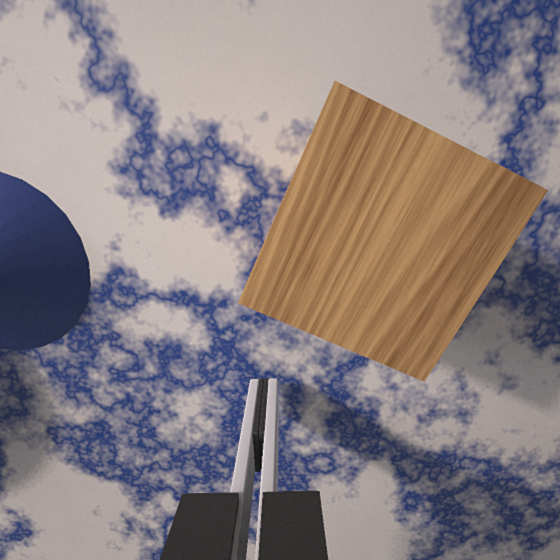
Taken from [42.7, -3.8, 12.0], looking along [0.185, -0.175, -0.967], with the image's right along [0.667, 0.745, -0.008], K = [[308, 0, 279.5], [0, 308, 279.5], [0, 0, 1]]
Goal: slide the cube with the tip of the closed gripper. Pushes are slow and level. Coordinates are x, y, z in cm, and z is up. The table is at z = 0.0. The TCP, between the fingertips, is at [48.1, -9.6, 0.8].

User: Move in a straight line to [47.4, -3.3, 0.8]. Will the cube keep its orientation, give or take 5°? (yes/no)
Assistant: no
